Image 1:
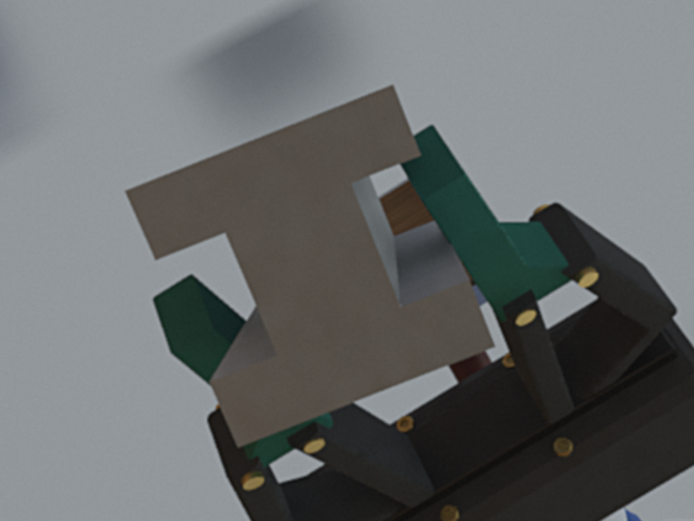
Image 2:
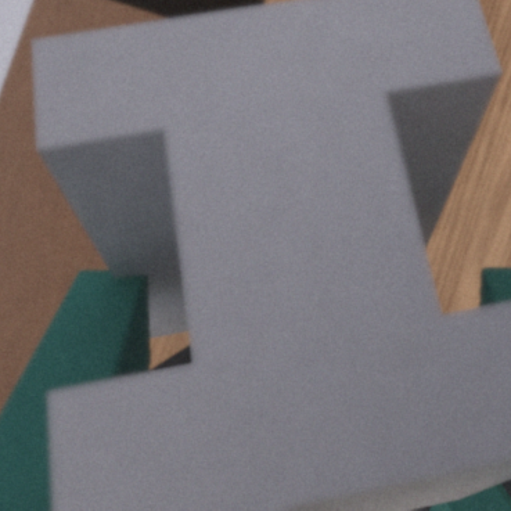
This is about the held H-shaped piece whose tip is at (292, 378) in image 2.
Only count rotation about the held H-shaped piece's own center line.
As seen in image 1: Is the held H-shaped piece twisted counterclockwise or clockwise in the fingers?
Clockwise

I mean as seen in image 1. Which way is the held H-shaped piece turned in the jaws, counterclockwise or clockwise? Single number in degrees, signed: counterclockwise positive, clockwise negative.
-10

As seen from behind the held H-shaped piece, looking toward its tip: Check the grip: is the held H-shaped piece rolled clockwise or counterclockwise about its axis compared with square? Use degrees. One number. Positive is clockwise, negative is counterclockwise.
-10

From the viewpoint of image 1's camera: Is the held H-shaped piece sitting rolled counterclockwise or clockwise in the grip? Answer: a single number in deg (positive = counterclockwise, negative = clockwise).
-10
